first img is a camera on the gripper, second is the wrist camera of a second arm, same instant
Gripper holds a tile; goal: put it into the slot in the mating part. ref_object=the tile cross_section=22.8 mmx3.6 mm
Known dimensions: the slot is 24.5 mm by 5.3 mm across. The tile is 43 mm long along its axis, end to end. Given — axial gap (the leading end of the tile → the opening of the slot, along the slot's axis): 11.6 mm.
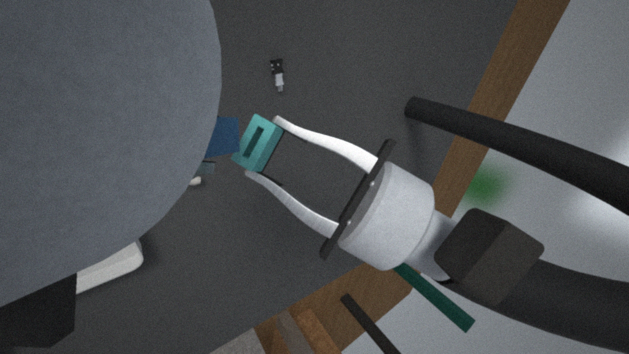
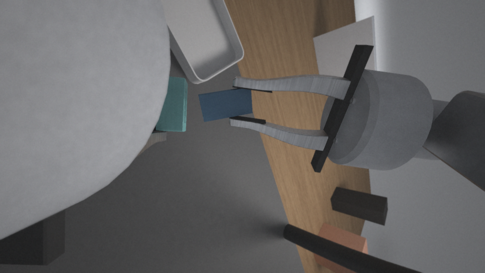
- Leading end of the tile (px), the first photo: [236, 134]
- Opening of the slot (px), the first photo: [252, 142]
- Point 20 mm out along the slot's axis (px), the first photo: [239, 137]
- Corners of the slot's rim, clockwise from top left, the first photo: [257, 125], [263, 129], [247, 159], [242, 155]
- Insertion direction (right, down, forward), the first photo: [0.18, 0.00, 0.98]
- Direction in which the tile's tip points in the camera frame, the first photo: [0.29, -0.22, 0.93]
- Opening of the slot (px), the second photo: [185, 106]
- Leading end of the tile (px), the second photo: [201, 108]
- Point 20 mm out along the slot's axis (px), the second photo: [211, 108]
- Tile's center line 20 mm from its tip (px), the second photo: [225, 104]
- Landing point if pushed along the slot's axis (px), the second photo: [186, 107]
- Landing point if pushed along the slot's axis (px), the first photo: [244, 137]
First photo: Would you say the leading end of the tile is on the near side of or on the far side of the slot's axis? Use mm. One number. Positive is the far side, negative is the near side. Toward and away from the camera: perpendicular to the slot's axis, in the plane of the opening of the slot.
7.2
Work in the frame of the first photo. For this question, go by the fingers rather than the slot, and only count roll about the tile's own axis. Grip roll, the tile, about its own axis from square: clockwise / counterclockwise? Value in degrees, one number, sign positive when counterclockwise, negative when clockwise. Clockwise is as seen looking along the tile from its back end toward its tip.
-1
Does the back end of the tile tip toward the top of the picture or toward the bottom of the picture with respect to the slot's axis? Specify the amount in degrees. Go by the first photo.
14° down
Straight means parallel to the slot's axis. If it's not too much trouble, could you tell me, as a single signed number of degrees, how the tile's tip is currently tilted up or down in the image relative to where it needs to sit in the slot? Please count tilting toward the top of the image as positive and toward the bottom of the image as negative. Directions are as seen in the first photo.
+14°
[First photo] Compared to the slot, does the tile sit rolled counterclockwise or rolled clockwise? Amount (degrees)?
26° counterclockwise
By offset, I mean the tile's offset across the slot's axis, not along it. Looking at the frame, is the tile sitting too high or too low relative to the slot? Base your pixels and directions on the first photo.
Too high
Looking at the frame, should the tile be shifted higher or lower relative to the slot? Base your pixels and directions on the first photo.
Lower
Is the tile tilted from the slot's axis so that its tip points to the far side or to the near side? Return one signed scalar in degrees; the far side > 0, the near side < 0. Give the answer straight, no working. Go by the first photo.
-2
